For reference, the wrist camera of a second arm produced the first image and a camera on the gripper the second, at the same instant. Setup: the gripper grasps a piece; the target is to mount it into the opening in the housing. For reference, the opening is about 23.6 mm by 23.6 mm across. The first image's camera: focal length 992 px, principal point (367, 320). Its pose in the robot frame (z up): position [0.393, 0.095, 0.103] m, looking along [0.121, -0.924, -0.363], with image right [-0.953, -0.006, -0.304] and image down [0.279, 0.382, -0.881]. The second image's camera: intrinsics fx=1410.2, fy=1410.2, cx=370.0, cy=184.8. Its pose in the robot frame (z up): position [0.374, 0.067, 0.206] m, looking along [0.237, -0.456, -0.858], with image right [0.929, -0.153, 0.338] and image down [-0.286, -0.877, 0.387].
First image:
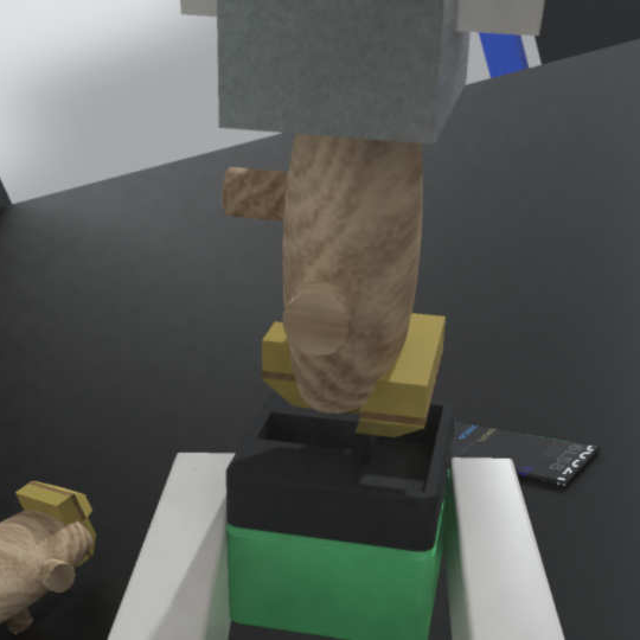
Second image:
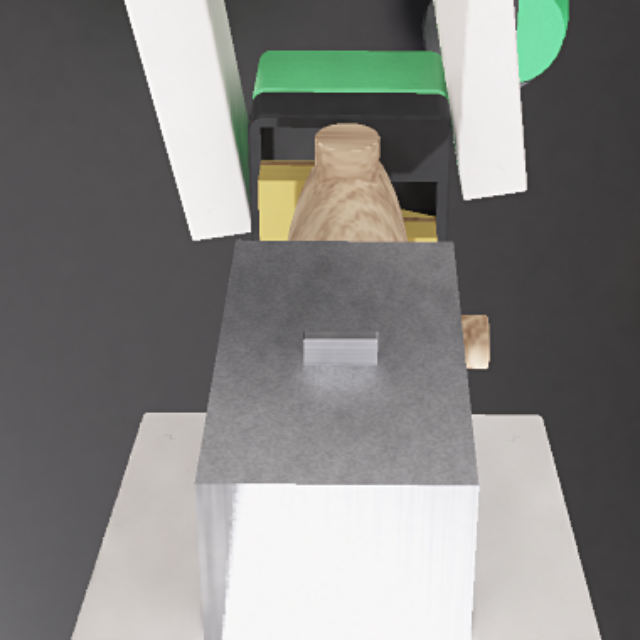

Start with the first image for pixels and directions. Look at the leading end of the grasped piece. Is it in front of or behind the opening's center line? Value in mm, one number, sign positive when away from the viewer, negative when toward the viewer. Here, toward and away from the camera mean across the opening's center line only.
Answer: 0.0

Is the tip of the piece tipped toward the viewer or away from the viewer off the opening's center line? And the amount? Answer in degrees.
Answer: 0.0°
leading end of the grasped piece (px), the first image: (349, 405)
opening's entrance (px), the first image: (348, 435)
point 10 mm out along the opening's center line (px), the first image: (350, 368)
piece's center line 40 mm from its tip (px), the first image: (360, 104)
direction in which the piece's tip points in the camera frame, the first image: [-0.04, 0.92, 0.38]
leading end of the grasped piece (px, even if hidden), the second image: (349, 222)
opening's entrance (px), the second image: (349, 206)
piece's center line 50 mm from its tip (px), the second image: (342, 462)
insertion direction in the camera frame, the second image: [0.00, -0.46, 0.89]
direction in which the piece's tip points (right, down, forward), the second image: [0.00, -0.46, 0.89]
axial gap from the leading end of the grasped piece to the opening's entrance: 4.5 mm
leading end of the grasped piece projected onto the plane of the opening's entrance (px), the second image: (349, 206)
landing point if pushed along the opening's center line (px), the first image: (348, 435)

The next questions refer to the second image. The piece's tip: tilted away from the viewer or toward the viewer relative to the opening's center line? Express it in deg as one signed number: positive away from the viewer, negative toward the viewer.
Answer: 0.0

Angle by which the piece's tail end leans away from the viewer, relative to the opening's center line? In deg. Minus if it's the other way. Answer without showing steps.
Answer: 0.0
